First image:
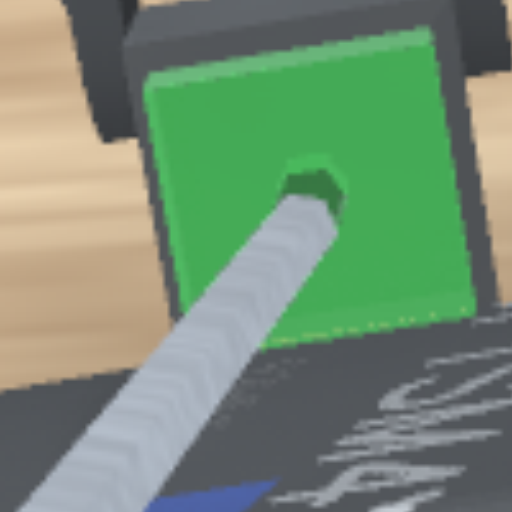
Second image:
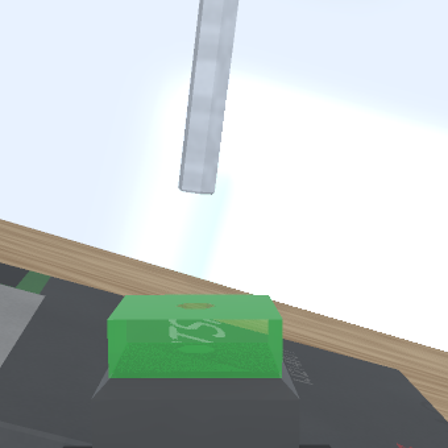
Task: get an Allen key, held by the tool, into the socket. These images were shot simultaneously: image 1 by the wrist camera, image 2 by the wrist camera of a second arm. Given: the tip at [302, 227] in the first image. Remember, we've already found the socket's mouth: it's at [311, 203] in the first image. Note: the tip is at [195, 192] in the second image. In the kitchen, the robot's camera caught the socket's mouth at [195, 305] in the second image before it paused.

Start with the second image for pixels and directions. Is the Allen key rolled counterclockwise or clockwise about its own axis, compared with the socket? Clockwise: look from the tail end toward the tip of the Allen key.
clockwise
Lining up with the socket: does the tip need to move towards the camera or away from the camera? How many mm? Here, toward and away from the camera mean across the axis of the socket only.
away, 1 mm
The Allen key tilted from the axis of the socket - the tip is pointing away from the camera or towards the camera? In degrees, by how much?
away, 3 deg
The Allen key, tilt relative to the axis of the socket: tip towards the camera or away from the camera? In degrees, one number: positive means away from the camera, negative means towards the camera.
3
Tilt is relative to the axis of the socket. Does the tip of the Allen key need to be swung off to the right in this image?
Yes.
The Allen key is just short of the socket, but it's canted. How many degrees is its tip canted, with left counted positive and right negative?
+7°
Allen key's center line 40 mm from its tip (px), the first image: [143, 433]
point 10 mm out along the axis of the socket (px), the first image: [309, 245]
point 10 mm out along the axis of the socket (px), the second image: [195, 207]
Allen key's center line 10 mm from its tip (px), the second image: [208, 86]
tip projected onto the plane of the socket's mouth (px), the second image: [196, 307]
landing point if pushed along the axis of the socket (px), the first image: [305, 180]
